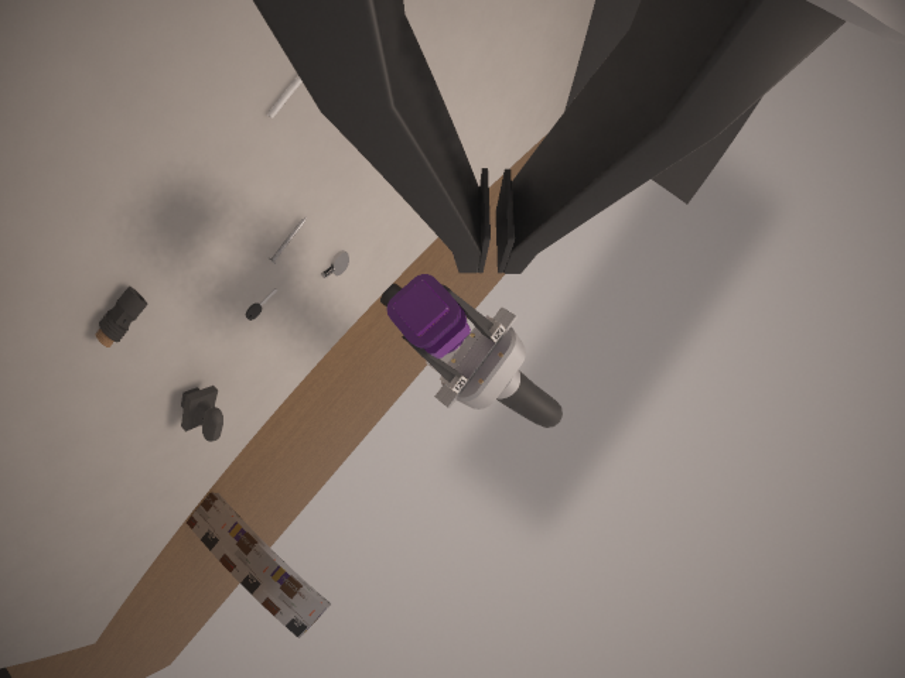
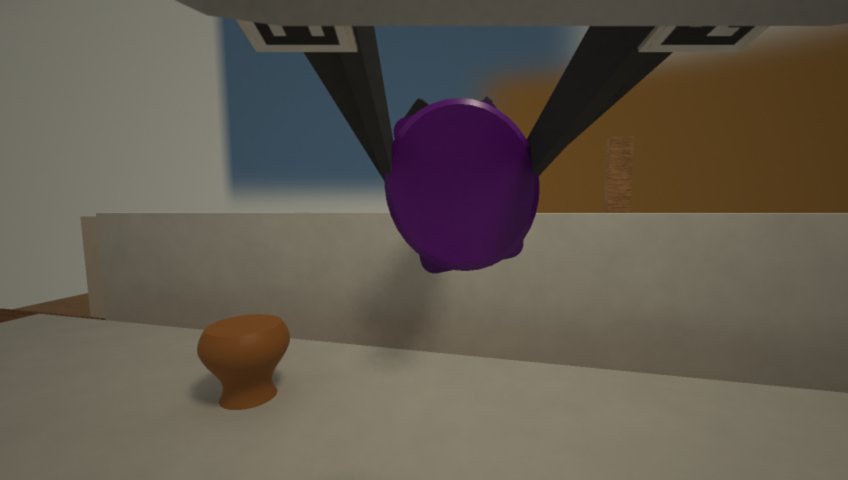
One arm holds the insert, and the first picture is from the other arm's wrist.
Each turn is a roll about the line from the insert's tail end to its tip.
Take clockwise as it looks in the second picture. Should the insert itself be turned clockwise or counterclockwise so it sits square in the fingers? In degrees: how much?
clockwise, 12°
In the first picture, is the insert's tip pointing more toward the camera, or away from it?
toward
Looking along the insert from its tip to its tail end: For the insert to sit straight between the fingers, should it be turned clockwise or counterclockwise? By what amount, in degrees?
counterclockwise, 12°
